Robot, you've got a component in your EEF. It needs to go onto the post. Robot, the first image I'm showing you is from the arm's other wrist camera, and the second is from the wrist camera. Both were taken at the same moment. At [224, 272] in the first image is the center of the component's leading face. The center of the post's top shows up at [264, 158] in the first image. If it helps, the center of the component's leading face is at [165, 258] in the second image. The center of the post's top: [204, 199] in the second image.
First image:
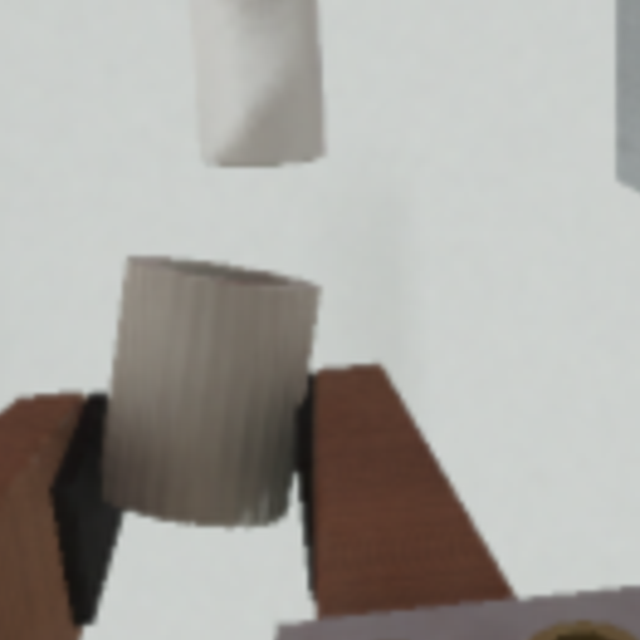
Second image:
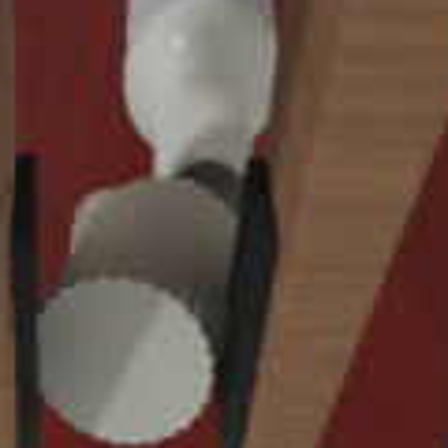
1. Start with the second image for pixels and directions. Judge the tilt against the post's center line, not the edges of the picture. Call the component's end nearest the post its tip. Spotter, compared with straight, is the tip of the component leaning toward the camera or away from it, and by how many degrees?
Away from the camera, 8°
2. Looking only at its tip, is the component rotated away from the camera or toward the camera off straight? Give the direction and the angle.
Away from the camera, 8°
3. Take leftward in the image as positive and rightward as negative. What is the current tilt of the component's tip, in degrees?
-11°
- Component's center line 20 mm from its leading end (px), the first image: [195, 485]
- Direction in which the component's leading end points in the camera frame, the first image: [0.16, -0.97, -0.17]
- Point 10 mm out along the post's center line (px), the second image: [205, 253]
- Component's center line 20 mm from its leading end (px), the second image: [123, 357]
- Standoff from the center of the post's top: 10.3 mm
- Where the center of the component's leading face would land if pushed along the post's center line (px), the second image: [165, 203]
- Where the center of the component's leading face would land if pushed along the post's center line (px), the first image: [216, 159]
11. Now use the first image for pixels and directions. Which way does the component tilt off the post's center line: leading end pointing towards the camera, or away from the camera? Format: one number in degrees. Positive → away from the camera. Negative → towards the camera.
+7
